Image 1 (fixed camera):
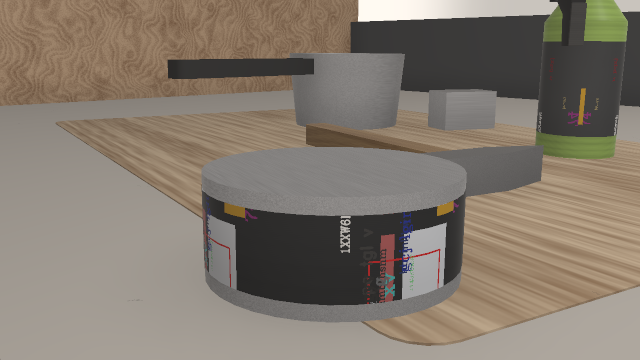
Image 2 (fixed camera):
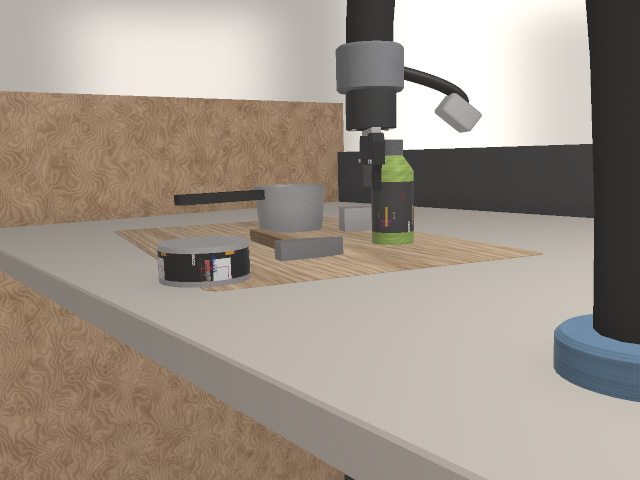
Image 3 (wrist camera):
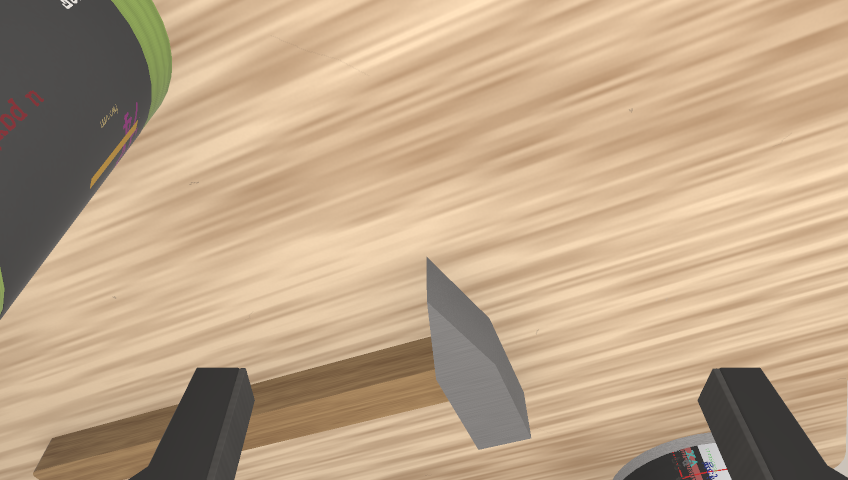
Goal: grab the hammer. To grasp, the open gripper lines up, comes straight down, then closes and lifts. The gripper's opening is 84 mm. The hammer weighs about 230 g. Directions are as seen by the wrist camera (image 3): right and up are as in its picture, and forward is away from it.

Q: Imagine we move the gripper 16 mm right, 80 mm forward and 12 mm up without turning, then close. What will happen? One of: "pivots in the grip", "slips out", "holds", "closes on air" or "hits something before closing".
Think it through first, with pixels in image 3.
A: Open fingertips: [373, 285] and [636, 286]
Their height above the table: 5 mm
Way in: clear.
The fingers overlap it by 15 mm from their tips.
Width at the pads: 7 mm
Once gripped, the pads press on it about 15° from head-on.
Weight: about 230 g
Center of mass: [441, 377], 41 mm horizontally from the middle of where it's gripped
The pads can hold that.
Answer: holds

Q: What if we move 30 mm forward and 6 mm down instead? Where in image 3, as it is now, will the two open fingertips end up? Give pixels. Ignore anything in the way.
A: [288, 379] and [643, 379]

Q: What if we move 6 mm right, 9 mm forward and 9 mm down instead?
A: [293, 418] and [714, 418]

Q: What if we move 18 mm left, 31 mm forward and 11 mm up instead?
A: [213, 307] and [566, 307]
